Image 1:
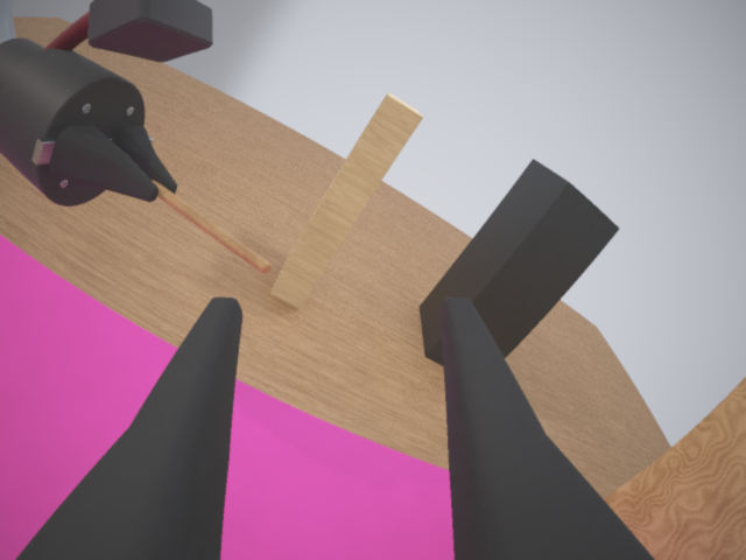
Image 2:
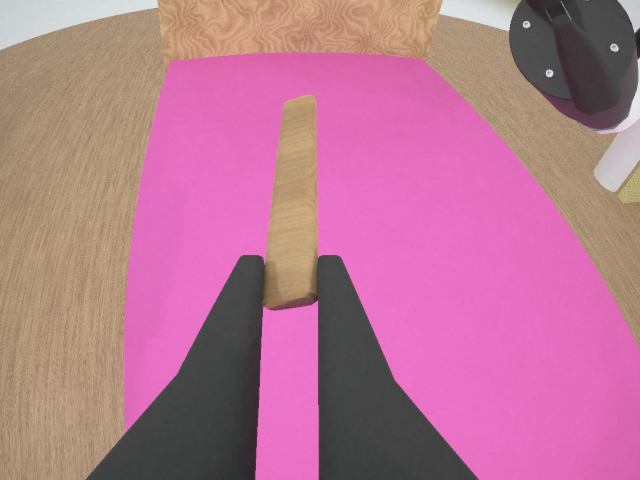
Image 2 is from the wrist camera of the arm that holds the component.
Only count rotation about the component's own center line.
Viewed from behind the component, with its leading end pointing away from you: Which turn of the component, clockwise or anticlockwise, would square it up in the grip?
clockwise
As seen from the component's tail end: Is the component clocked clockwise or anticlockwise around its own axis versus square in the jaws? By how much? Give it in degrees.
19° anticlockwise
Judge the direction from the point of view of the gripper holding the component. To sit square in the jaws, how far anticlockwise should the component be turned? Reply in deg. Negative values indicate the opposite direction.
-19
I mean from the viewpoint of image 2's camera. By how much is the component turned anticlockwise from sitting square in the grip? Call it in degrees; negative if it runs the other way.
19
